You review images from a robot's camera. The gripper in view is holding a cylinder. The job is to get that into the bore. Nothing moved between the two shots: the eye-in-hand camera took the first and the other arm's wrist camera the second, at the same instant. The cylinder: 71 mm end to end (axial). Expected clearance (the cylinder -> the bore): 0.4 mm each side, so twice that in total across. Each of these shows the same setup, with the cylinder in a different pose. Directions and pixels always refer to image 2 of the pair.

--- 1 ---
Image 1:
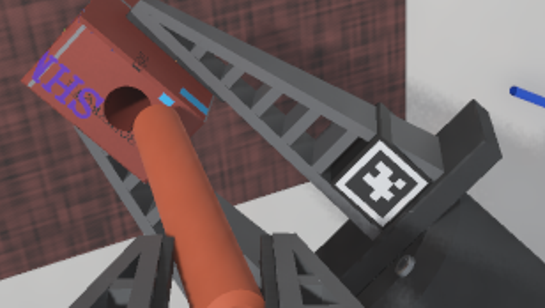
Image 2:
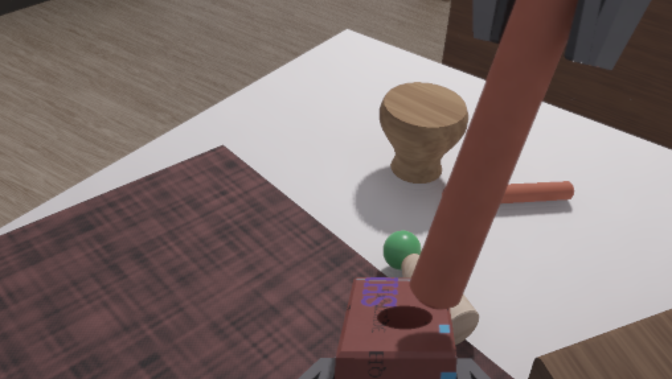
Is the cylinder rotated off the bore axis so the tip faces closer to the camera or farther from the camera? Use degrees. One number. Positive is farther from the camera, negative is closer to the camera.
13
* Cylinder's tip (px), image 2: [433, 296]
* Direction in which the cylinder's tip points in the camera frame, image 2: [-0.34, 0.90, 0.29]

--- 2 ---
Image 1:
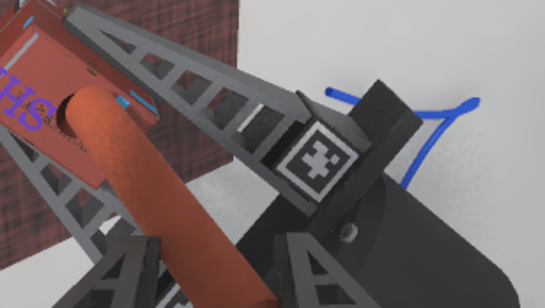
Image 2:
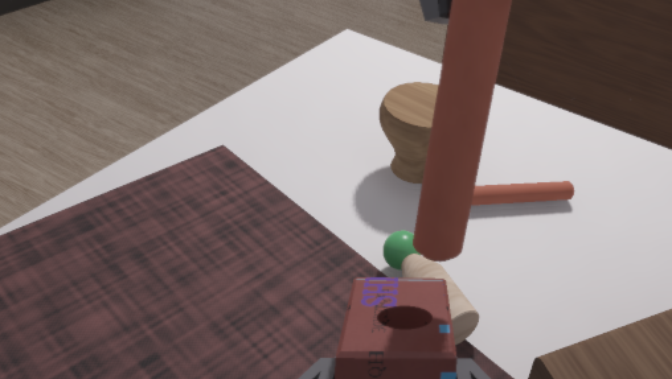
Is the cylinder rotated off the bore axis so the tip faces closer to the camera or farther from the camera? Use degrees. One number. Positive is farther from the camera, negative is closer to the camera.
17
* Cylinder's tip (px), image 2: [436, 250]
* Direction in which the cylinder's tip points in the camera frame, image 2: [-0.17, 0.92, 0.36]

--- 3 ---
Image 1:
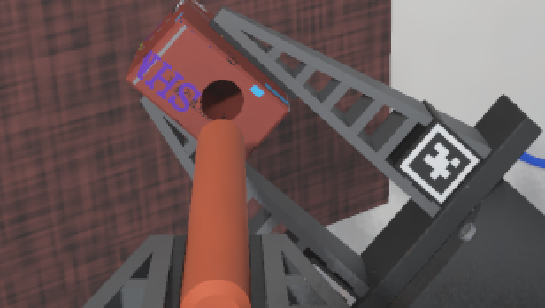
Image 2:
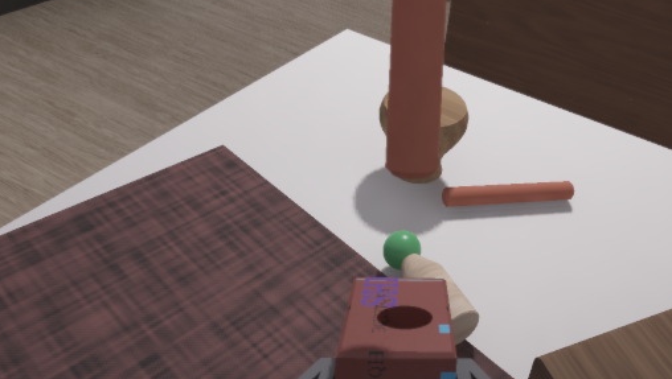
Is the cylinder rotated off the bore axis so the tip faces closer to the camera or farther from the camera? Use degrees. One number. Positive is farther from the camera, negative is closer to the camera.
0
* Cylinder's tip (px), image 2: [411, 174]
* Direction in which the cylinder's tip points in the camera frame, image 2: [-0.05, 0.99, 0.09]

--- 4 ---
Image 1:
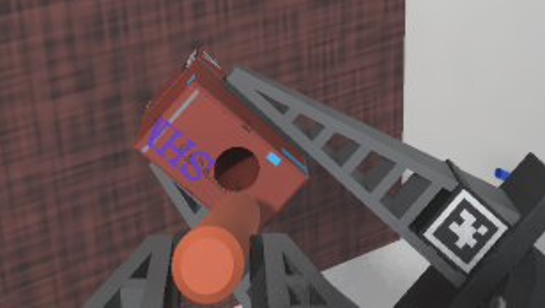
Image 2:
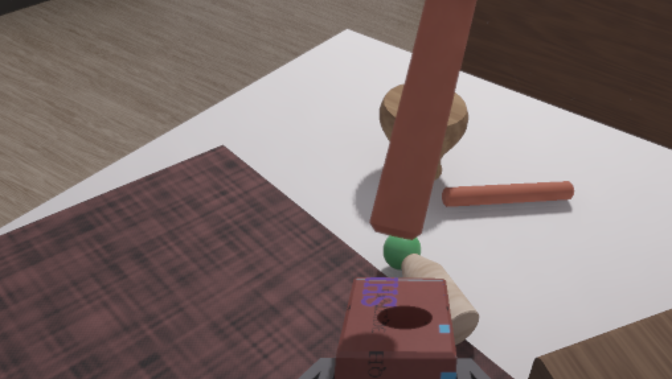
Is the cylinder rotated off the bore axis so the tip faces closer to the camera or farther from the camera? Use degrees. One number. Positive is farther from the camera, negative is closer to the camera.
-16
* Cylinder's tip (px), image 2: [393, 235]
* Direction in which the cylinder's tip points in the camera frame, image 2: [-0.22, 0.96, -0.19]
